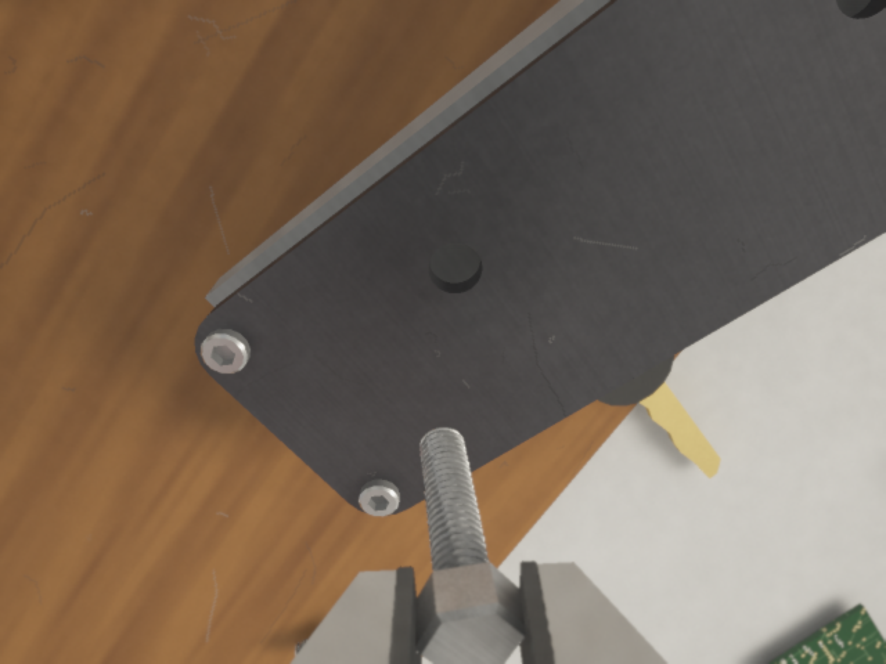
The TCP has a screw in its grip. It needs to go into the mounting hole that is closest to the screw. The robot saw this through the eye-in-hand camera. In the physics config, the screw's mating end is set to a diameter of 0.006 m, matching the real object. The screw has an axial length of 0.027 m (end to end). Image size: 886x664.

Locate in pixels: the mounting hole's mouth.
(455, 268)

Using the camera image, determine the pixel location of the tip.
(441, 443)

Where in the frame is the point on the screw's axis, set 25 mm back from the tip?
(469, 621)

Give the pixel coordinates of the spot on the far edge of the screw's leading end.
(442, 460)

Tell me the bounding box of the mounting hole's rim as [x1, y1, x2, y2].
[428, 243, 482, 293]

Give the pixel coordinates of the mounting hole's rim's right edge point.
(482, 268)

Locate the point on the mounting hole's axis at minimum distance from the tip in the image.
(458, 315)

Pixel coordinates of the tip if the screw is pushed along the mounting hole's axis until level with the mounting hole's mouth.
(441, 381)

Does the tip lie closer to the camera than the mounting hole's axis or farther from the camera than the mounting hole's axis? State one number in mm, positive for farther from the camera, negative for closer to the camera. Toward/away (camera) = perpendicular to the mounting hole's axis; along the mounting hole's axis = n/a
18.4

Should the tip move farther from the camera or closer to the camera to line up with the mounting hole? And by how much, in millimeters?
closer, 18.4 mm

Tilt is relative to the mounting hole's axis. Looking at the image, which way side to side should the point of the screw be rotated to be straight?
Right

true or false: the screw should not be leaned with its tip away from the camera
false

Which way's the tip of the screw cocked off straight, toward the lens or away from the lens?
Toward
